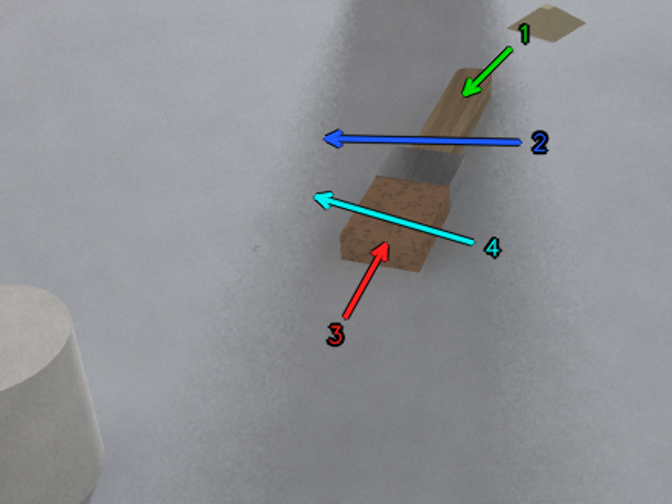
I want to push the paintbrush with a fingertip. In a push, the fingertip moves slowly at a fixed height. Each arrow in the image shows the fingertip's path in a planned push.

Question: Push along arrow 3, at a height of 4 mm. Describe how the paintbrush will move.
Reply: It slides along with almost no turn.

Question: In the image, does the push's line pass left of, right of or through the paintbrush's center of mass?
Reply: Through it

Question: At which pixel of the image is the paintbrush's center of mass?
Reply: [428, 165]

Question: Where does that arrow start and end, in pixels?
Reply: From [345, 316] to [385, 245]
